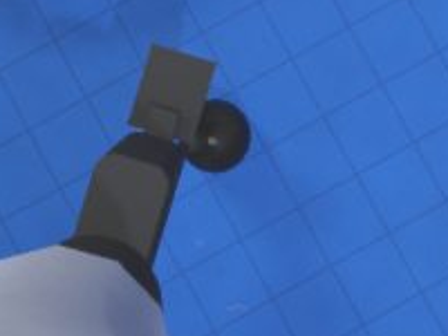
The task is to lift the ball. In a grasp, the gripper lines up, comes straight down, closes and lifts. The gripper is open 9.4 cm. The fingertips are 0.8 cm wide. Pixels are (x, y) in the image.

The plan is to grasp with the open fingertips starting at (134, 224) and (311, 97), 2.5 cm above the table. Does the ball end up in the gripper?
No
